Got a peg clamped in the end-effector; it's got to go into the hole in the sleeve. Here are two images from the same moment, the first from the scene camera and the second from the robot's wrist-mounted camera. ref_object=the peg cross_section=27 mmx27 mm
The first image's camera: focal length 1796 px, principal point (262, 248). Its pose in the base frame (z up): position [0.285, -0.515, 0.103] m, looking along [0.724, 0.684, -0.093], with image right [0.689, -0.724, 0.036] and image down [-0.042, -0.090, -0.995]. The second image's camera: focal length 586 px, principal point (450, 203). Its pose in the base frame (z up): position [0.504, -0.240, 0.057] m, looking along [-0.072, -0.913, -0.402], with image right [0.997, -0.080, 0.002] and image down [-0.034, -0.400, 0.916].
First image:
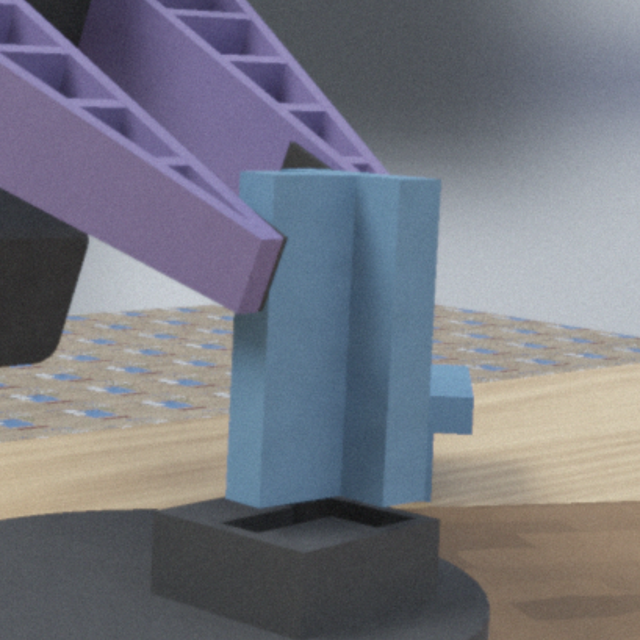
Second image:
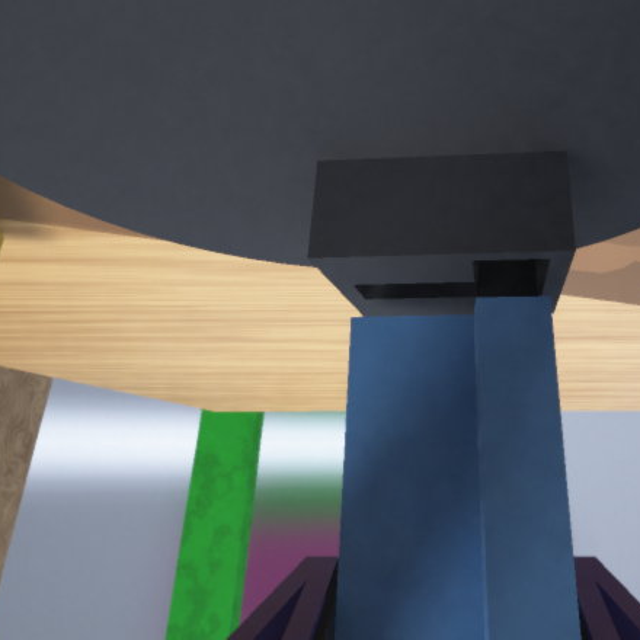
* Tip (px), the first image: (305, 493)
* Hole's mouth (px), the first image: (297, 514)
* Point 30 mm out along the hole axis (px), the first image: (304, 331)
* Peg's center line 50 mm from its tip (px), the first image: (320, 182)
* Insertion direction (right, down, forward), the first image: [-0.04, 1.00, 0.09]
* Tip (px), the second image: (445, 321)
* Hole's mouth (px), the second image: (450, 290)
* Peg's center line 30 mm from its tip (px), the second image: (449, 554)
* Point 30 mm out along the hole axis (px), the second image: (450, 520)
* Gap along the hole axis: 4.1 mm
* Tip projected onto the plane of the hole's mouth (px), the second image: (445, 294)
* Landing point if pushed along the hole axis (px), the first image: (304, 518)

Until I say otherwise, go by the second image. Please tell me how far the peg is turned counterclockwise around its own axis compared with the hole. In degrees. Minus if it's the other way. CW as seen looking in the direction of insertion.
-5

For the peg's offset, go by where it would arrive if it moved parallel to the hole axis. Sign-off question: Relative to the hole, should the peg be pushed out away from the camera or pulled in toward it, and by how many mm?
In toward the camera, 2.4 mm

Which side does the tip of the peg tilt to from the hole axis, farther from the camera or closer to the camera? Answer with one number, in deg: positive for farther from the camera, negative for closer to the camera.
0

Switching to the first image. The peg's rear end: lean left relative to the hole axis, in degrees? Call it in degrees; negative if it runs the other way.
-1
